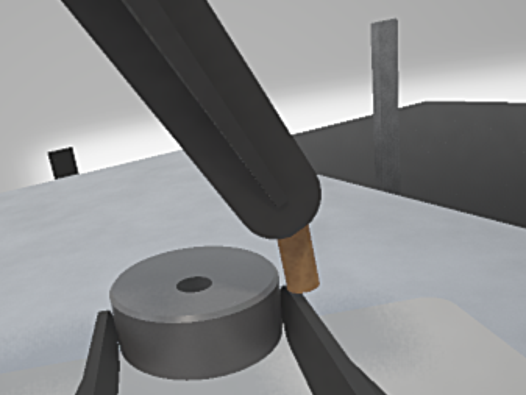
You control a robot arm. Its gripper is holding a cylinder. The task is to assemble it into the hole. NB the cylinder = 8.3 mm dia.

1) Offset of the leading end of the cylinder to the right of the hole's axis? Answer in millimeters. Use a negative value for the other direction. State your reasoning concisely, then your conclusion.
Tip at (303, 285), hole at (194, 284)
Gap along the axis ≈ 1.4 mm
Pushed straight in, it lands at (303, 290)
Its miss has a component of 108.1 px right
Scale that way ≈ 3.72 px/mm
Offset = 108.1 / 3.72 = 29.1 mm
Answer: +29.1
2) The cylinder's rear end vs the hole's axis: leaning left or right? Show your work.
Tip at (303, 285)
10 mm back along its center line: (296, 250)
If it were straight, that would be at (301, 249)
The difference has a component of 5.2 px left
At about 4.11 px/mm, that's 5.2 / 4.11 = 1.3 mm
Its rear end leans asin(1.3 / 10) = 7° that way, so its tip points right
Answer: Left
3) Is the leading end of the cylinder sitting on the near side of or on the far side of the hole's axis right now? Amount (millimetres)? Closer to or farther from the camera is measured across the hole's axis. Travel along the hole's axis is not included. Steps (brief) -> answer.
Tip at (303, 285), hole at (194, 284)
Gap along the axis ≈ 1.4 mm
Pushed straight in, it lands at (303, 290)
Its miss has a component of 14.5 px to the near side
Scale that way ≈ 1.62 px/mm
Offset = 14.5 / 1.62 = 9.0 mm
Answer: Near side, 9.0 mm
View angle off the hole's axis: 65 degrees
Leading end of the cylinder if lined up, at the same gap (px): (193, 279)
